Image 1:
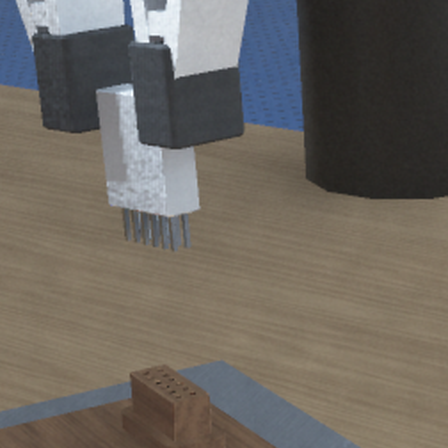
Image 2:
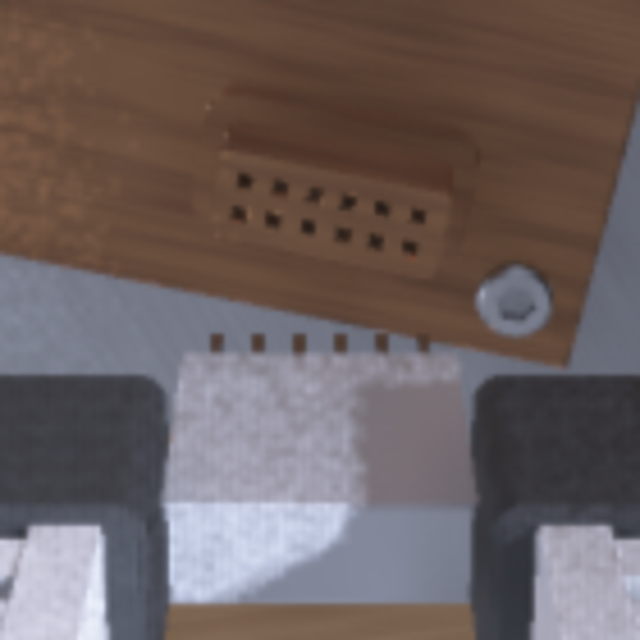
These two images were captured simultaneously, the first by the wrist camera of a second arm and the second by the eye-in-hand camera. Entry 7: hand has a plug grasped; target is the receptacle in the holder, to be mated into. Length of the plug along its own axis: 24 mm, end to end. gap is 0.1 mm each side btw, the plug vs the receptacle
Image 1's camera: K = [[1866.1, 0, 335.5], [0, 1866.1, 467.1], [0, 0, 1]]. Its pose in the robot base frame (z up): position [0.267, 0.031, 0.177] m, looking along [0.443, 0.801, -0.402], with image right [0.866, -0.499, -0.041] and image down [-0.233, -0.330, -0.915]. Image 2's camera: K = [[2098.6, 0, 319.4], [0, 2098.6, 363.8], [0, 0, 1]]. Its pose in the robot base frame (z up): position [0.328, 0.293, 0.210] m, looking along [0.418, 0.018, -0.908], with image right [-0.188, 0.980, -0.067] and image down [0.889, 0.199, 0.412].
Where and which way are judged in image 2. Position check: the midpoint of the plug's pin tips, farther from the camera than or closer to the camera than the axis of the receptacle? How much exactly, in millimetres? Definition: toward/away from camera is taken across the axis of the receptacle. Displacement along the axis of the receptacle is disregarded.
1 mm farther
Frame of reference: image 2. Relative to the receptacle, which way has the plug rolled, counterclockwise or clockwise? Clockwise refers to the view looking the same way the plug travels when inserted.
counterclockwise
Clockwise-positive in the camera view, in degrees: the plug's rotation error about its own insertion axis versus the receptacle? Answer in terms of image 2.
-11°
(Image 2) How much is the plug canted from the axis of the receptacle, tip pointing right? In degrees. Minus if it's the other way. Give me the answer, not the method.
-4
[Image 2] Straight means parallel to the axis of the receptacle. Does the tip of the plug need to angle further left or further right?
Further right
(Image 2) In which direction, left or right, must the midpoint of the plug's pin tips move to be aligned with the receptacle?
left
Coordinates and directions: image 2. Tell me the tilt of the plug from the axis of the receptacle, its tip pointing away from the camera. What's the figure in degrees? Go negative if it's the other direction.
0
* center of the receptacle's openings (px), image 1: (168, 383)
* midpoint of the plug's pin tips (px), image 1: (157, 243)
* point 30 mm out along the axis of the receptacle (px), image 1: (154, 205)
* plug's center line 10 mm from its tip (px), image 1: (151, 181)
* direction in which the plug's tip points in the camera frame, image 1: [0.07, 0.94, 0.34]
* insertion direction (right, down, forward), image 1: [0.04, 0.91, 0.40]
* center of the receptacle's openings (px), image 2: (328, 215)
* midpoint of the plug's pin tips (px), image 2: (319, 357)
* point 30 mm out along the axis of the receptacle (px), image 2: (296, 391)
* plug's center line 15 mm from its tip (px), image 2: (319, 471)
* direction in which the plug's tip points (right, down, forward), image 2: [0.00, -0.43, 0.90]
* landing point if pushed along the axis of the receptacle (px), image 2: (341, 225)
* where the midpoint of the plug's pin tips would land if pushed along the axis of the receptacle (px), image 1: (169, 380)
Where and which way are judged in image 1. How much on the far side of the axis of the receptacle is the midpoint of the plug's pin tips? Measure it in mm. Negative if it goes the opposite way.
+1
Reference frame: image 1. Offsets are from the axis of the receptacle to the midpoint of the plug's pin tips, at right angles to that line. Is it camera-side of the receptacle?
No.
